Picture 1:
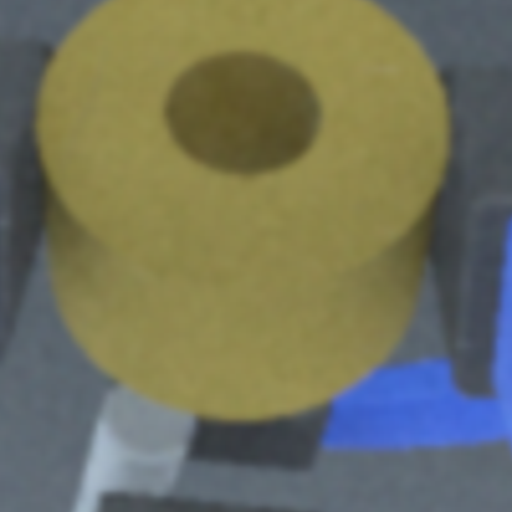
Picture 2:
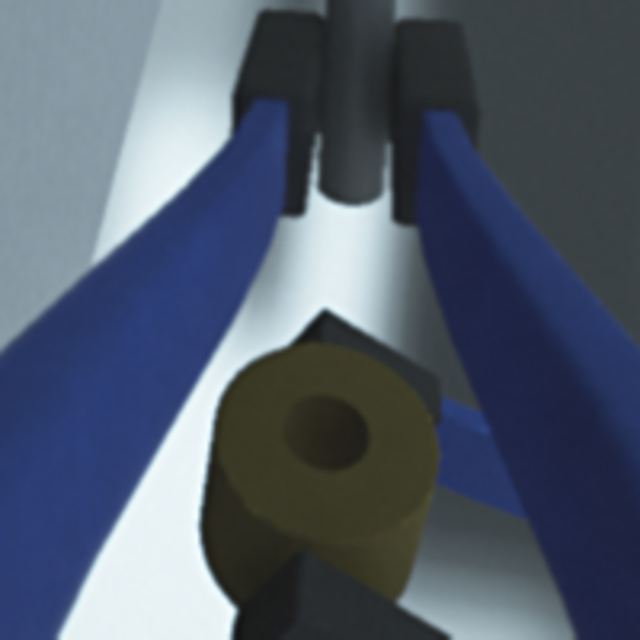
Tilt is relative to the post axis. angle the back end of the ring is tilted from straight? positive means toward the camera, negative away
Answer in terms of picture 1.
-4.3°
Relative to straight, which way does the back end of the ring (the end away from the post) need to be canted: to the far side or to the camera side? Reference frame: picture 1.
Camera side
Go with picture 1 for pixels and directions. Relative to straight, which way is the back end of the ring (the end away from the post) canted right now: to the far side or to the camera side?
Far side
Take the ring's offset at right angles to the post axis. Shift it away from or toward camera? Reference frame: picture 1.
Toward
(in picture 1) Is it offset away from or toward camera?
Away
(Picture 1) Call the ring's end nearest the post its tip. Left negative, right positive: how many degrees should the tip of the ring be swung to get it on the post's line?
-9.4°
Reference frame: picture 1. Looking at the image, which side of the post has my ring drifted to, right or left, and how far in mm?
Right, 2.3 mm
